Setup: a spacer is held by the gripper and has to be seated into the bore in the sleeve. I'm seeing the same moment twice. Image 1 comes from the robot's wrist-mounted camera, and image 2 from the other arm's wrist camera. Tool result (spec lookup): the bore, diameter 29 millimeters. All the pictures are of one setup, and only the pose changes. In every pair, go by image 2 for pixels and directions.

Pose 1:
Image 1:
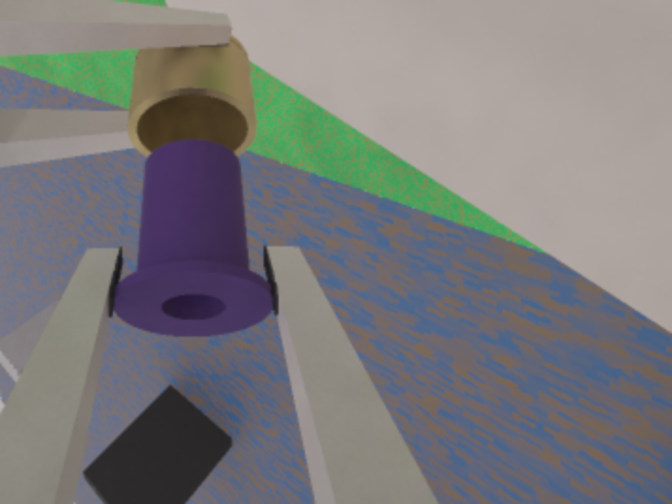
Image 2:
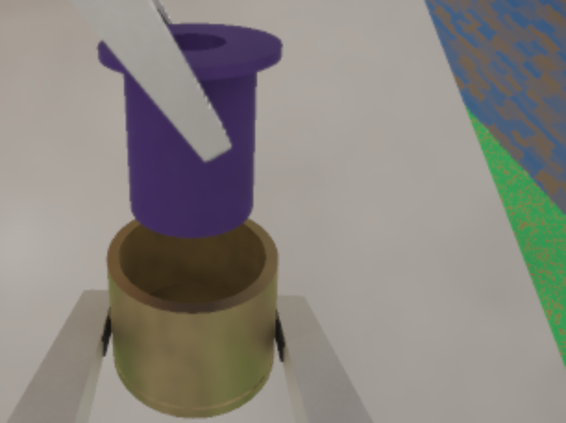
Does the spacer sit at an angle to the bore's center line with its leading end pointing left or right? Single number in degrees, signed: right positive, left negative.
0

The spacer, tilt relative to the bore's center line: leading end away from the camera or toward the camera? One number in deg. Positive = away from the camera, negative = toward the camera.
0

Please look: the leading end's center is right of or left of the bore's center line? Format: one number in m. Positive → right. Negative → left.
0.000

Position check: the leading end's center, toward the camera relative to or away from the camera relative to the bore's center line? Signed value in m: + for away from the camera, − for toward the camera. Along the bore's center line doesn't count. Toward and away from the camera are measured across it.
0.000
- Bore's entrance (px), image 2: (192, 250)
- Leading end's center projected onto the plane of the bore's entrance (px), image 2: (192, 250)

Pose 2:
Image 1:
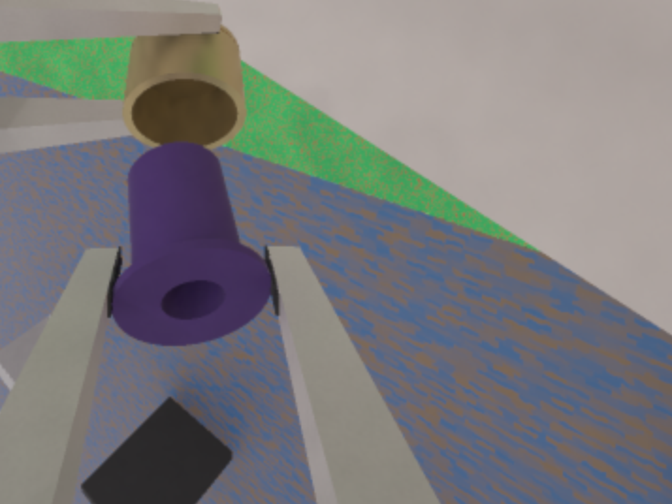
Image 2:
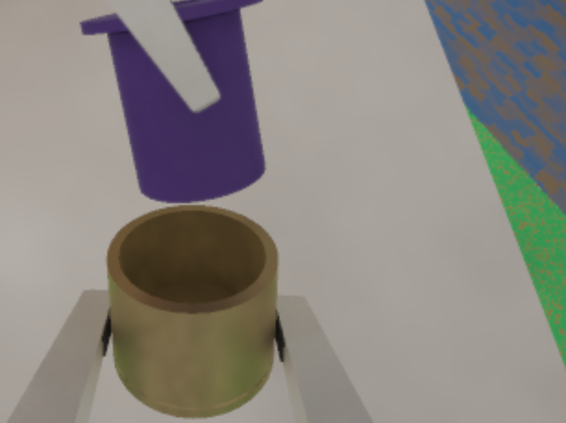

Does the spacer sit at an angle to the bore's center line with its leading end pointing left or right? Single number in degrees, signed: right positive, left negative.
+10

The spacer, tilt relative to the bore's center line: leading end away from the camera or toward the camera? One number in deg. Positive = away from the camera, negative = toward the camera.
-7

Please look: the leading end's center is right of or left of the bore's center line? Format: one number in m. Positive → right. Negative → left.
+0.002

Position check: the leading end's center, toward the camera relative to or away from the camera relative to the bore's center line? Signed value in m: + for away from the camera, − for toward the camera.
-0.002
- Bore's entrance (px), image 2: (192, 250)
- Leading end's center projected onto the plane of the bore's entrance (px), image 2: (202, 257)

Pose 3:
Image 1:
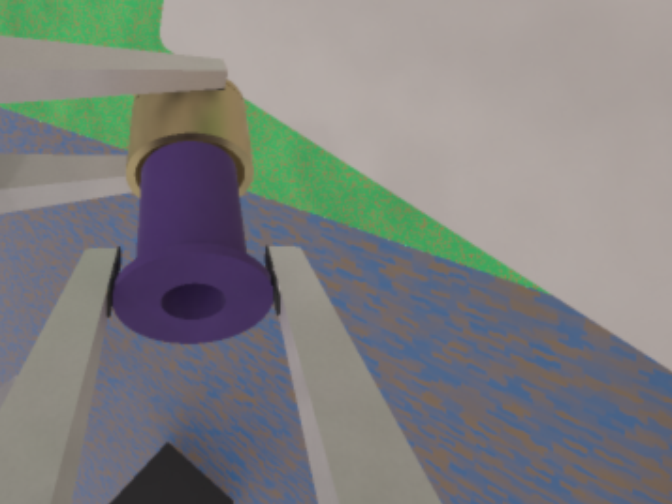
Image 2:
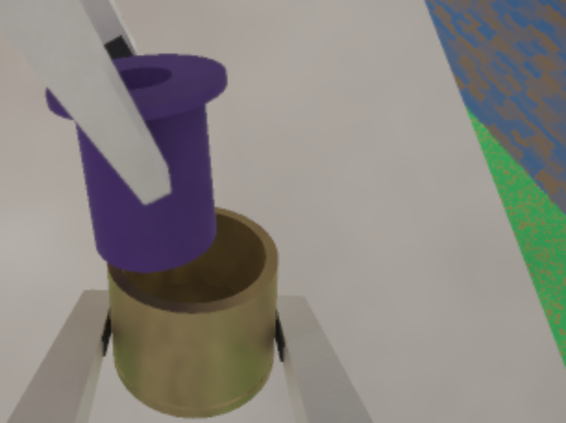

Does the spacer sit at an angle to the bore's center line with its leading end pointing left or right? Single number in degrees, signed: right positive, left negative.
+4

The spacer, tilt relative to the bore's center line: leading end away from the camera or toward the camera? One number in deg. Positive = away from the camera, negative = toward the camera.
-1

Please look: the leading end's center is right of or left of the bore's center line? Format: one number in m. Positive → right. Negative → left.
-0.007

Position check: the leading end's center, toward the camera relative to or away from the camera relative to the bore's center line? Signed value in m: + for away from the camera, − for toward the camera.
-0.001
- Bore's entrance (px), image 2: (192, 250)
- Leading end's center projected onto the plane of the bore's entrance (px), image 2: (156, 254)

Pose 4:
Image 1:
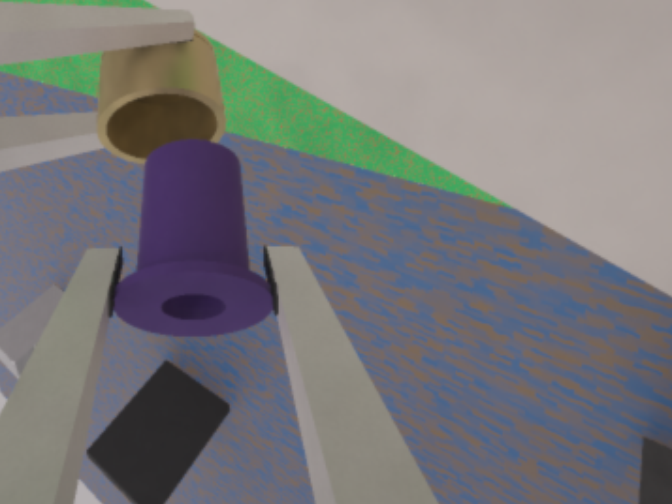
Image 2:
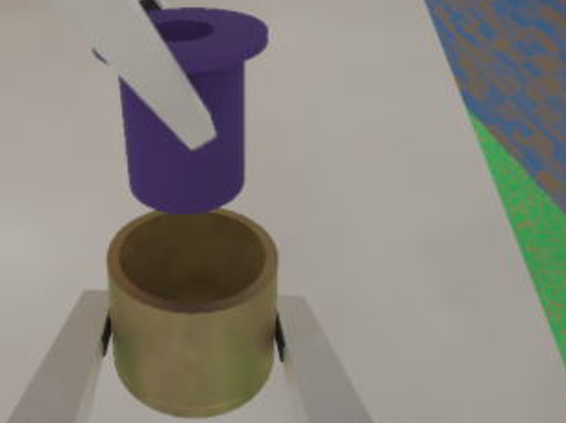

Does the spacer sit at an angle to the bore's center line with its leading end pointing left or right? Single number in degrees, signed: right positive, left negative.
+2

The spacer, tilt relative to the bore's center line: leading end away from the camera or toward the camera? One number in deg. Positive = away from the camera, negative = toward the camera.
+5

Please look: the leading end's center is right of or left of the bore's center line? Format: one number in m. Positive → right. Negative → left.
-0.001

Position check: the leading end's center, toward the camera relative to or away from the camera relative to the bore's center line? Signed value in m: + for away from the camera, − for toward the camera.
+0.007
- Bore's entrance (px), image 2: (192, 250)
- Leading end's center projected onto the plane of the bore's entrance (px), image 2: (187, 230)

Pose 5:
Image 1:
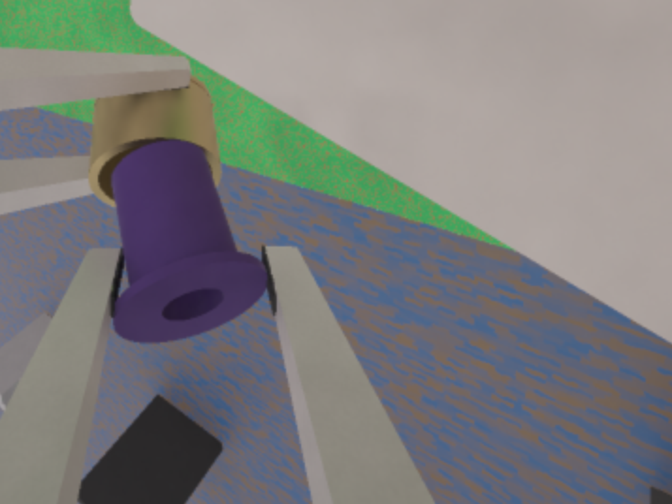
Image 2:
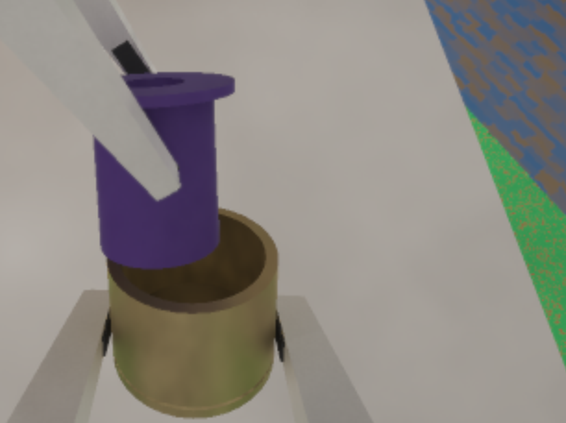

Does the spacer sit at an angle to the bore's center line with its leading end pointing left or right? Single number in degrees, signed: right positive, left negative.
+1

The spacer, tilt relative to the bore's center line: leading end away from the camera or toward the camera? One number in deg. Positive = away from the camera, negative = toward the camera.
-10

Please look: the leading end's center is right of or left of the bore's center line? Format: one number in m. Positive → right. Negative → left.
-0.006

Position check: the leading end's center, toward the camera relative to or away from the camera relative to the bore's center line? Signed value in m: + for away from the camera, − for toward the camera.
+0.001
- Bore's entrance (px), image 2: (192, 250)
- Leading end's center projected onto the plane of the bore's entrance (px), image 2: (160, 248)
